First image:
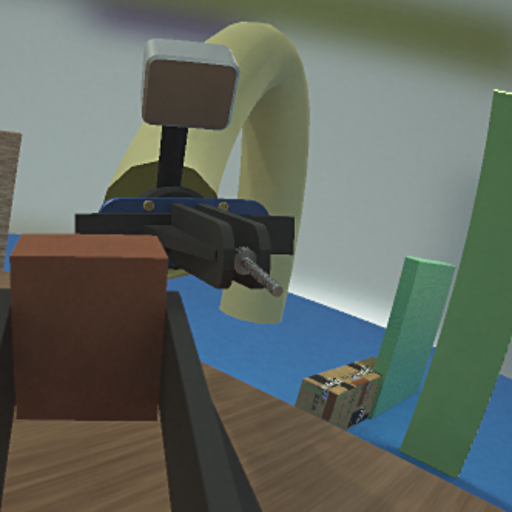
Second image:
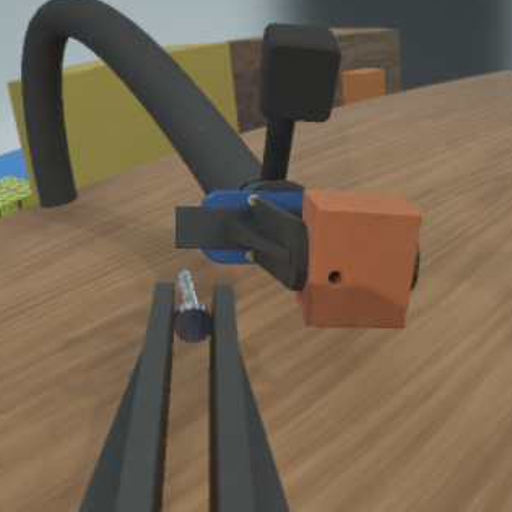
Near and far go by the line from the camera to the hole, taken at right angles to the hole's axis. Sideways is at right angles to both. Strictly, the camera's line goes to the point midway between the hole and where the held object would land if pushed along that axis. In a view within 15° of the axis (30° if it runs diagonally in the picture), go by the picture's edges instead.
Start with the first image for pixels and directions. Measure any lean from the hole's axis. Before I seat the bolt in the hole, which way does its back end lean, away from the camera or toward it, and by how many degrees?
Toward the camera, by 3 degrees.
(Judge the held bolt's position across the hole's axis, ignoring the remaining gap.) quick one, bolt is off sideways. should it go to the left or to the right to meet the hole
to the left
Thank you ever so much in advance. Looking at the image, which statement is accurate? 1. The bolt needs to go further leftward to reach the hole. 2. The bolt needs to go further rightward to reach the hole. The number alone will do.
1
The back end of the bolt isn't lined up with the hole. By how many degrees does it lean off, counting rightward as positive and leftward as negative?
-3°
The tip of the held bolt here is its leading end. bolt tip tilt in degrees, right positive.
3
